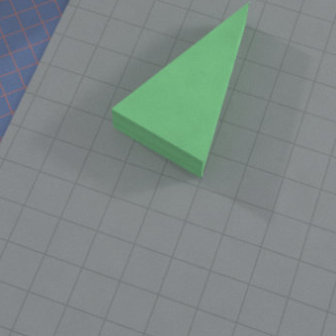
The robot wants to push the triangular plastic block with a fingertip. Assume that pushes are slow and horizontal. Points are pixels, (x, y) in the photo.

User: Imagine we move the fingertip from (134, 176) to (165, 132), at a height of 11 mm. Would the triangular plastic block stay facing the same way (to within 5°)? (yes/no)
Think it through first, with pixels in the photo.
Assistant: In the photo, it goes mostly up.
The center of mass is at (188, 97).
The push's line passes through the center of mass.
Pushing up, through the center of mass, slides it with almost no turn.
Answer: yes
